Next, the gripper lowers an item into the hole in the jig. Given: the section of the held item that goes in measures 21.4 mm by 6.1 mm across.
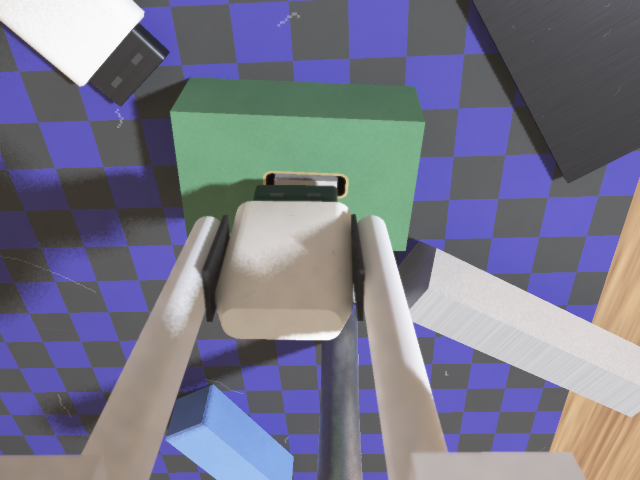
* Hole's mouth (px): (305, 184)
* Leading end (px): (296, 194)
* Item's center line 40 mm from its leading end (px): (284, 297)
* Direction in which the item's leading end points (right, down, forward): [0.03, -0.59, 0.80]
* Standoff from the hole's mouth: 6 mm
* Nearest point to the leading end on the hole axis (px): (304, 197)
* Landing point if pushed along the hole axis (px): (298, 182)
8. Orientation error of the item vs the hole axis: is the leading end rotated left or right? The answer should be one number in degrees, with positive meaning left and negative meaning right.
0.0
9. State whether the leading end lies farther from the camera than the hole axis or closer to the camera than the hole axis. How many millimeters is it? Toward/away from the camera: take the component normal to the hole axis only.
Closer, 1 mm
